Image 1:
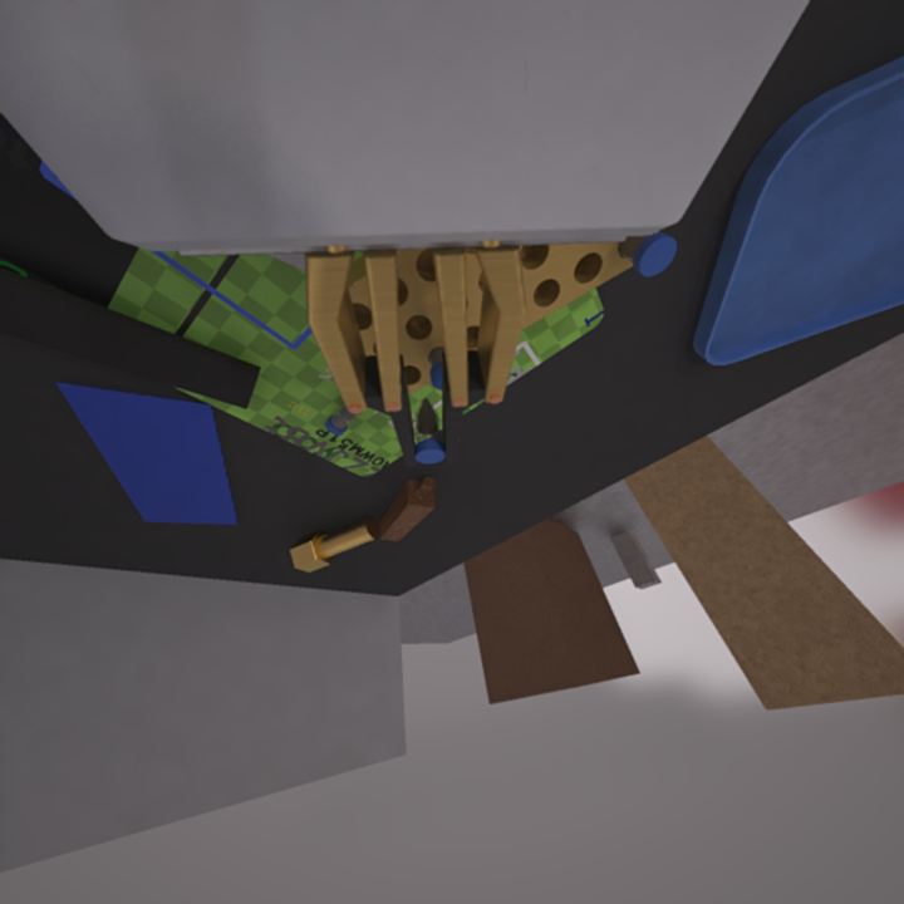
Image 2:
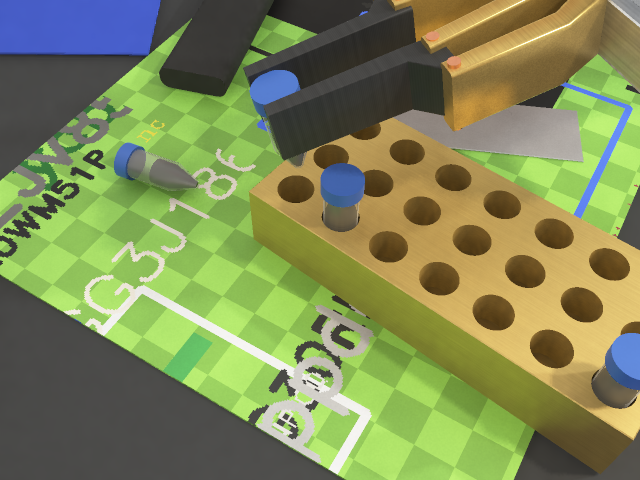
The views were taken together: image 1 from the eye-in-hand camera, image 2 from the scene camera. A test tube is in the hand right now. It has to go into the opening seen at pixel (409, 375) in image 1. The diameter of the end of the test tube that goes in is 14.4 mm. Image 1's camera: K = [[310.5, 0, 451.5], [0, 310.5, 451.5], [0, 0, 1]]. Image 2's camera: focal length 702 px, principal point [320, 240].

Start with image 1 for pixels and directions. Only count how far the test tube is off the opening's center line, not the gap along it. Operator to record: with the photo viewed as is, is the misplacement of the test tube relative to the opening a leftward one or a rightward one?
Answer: Rightward
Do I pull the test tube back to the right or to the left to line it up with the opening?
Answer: left
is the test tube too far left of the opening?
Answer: no
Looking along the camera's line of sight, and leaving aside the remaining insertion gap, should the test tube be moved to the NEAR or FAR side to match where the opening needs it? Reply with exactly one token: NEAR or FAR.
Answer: NEAR
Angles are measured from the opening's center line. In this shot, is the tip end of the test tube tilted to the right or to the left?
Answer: It's tilted to the right.
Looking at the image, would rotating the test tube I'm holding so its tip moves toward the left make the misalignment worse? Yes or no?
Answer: No
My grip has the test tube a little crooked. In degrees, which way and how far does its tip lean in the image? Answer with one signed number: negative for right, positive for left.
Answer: -3°
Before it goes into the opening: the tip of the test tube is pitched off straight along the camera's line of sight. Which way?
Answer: Toward the lens
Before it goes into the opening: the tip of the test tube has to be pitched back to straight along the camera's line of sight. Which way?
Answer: Away from the lens
